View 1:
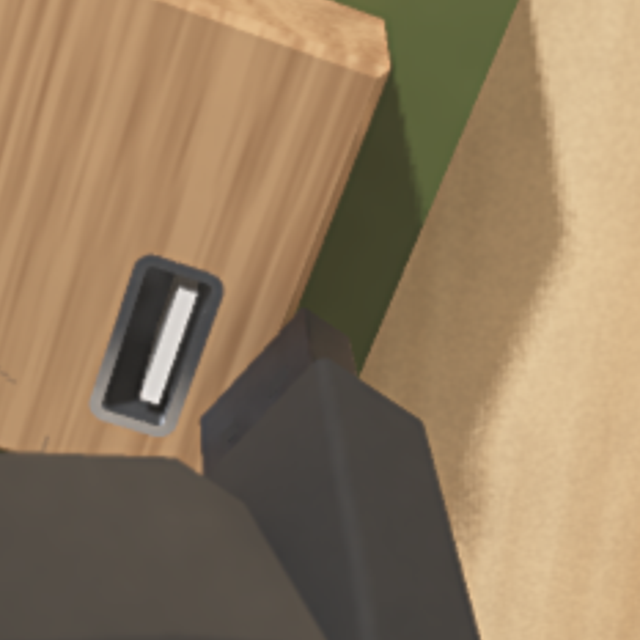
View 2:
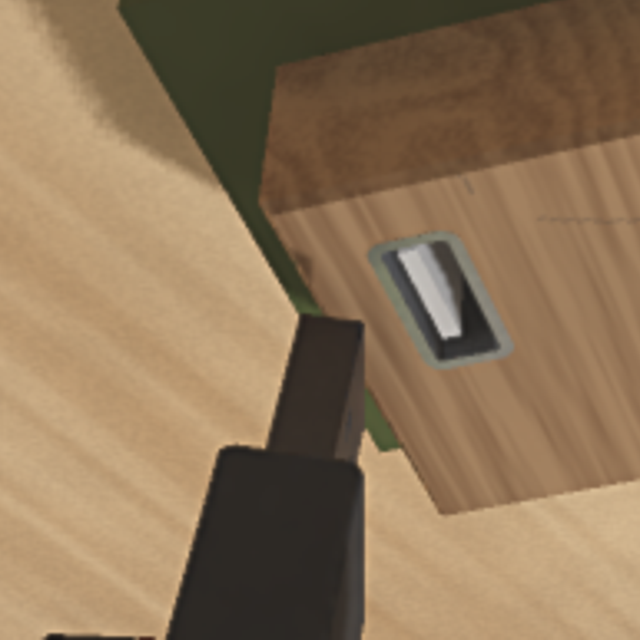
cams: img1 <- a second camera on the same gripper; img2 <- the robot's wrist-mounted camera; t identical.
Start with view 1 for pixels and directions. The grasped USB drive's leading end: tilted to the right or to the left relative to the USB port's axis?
Left
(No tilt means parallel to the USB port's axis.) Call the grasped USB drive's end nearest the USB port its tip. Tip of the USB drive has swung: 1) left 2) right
1
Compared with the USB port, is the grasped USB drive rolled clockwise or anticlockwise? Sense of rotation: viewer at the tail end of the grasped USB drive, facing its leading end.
Clockwise
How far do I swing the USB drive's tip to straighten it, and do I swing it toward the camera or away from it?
4°, away from the camera
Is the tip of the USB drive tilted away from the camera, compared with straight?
No
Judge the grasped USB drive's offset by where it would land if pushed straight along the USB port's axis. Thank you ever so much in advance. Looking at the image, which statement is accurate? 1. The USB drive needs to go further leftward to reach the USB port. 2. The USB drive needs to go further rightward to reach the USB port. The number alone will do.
1
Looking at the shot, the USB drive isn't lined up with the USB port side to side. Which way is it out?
Right
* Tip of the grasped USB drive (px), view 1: [273, 378]
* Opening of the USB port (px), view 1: [155, 348]
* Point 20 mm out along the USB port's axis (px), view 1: [124, 495]
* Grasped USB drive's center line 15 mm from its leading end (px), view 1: [289, 506]
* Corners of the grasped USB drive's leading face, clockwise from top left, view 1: [302, 304], [351, 337], [245, 448], [197, 418]
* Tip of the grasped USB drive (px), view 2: [333, 370]
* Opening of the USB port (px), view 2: [442, 301]
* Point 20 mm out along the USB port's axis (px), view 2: [433, 581]
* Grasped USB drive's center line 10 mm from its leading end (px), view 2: [302, 502]
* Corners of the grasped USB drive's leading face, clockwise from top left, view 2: [299, 310], [364, 318], [365, 427], [303, 419]
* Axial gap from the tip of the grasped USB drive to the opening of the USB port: 2.4 mm
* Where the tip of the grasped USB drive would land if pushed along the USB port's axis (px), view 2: [335, 341]
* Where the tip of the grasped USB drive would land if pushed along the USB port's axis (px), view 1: [274, 363]
